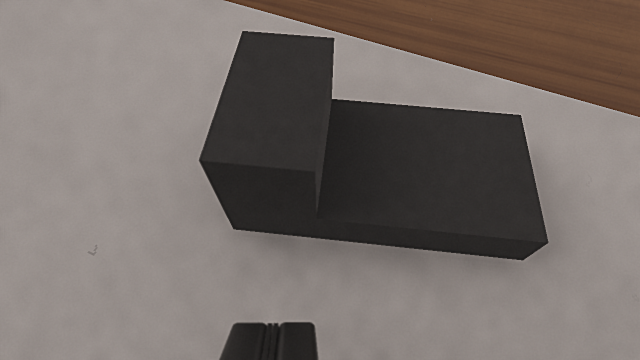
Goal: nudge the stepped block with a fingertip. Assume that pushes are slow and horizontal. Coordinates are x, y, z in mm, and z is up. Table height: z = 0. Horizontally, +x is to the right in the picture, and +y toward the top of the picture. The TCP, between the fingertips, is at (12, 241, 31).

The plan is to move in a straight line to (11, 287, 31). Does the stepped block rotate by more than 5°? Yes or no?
Yes

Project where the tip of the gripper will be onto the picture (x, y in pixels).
(281, 166)

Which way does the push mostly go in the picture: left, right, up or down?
up

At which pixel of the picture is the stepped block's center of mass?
(349, 156)

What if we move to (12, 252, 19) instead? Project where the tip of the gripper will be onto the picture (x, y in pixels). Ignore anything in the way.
(281, 297)

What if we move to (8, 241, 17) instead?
(266, 346)

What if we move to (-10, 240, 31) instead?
(176, 343)
